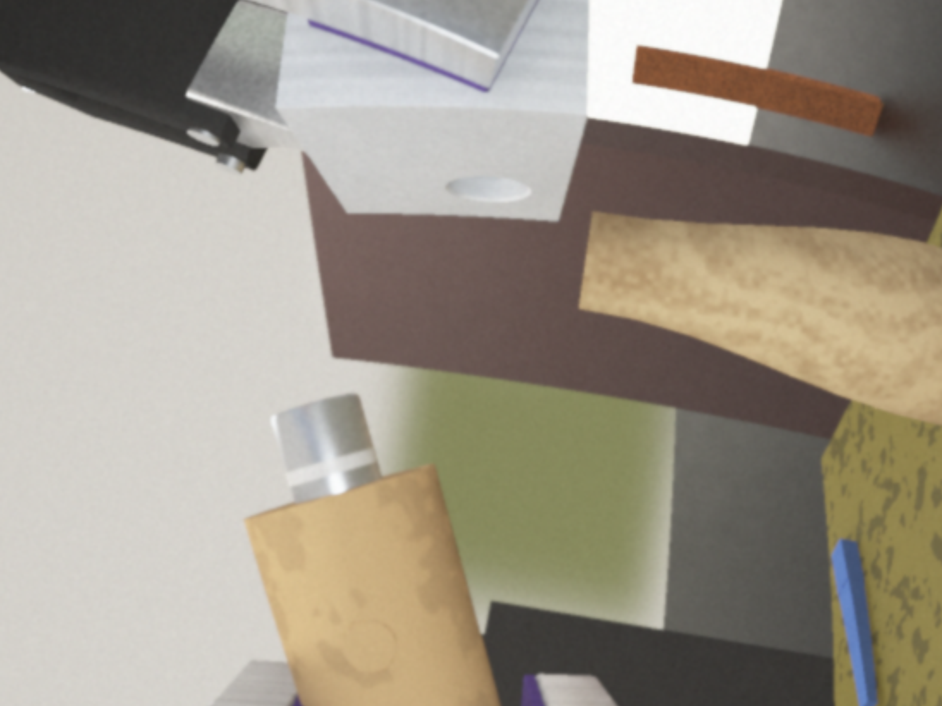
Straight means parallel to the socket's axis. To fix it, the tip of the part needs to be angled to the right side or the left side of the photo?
It needs to be angled to the right side.
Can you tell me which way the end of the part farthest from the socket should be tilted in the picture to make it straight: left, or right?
Left
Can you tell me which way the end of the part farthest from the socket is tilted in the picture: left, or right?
Right
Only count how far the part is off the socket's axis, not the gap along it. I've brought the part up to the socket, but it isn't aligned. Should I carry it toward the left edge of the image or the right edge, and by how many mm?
The right edge, 14 mm
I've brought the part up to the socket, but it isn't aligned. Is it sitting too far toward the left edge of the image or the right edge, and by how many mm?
The left edge, 14 mm
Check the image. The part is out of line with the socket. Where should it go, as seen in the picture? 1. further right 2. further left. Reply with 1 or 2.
1
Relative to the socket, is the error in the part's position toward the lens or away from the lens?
Toward the lens
